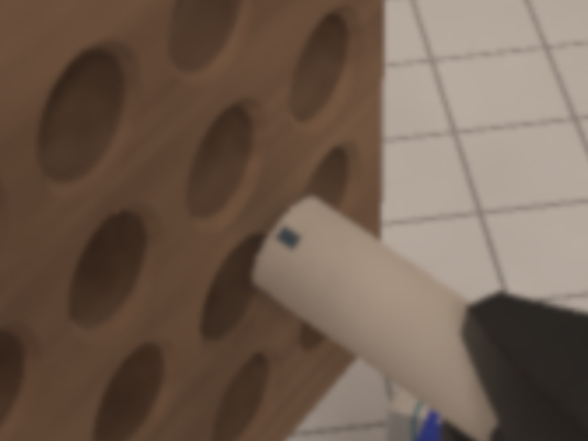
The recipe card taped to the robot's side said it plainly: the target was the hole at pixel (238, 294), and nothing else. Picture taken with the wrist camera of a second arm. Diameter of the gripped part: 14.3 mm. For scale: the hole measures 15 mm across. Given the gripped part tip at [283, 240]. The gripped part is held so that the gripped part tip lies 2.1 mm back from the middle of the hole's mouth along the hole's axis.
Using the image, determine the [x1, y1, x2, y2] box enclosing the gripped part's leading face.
[250, 195, 315, 284]
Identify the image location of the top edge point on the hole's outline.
[261, 244]
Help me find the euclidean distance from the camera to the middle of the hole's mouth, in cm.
20.5 cm
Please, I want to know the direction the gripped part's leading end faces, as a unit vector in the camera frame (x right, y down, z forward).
[-0.77, -0.56, 0.30]
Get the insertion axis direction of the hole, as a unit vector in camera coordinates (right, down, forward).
[-0.81, -0.39, 0.44]
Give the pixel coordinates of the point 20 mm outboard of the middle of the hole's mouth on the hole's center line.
[364, 351]
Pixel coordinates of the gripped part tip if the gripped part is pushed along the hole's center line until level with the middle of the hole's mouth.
[270, 234]
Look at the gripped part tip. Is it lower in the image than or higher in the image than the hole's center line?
higher
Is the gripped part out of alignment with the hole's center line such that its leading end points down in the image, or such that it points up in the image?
up
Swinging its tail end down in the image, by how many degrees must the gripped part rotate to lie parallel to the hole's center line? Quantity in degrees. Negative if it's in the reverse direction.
-10.4
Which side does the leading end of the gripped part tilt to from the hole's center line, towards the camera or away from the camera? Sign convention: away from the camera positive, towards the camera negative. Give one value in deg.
-7.8
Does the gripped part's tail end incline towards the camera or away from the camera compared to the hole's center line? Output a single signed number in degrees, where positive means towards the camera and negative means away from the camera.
-7.8
